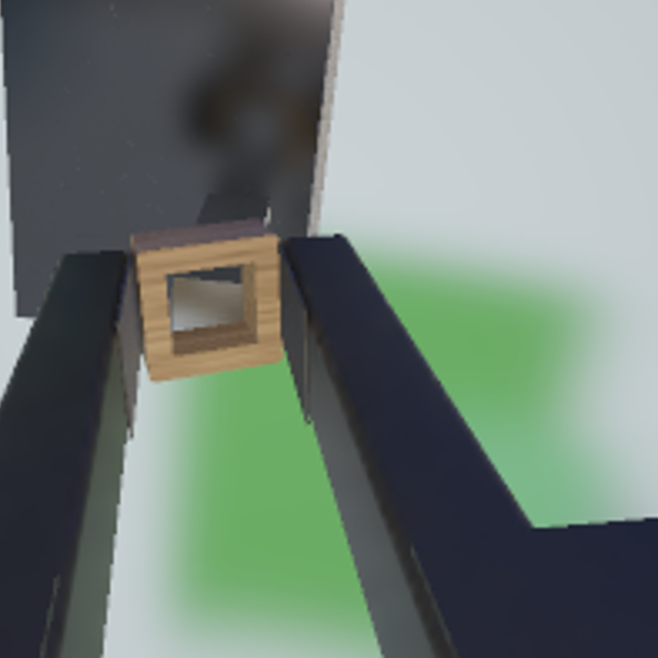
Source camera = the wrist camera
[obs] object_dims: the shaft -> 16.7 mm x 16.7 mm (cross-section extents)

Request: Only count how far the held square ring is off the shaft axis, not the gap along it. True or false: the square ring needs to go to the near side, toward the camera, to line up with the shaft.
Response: False
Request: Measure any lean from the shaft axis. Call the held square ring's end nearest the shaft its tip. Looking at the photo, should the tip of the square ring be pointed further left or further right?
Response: It should be pointed further right.
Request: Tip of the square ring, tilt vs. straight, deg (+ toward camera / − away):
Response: -9°
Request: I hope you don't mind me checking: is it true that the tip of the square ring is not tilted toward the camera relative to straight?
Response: Yes
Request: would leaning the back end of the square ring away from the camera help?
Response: yes
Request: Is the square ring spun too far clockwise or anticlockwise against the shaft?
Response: anticlockwise
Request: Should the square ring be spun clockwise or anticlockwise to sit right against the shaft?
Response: clockwise
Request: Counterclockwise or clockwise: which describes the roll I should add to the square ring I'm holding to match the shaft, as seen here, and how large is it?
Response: Clockwise, 7°.
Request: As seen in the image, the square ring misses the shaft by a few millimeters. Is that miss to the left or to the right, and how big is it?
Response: To the left, 3.4 mm
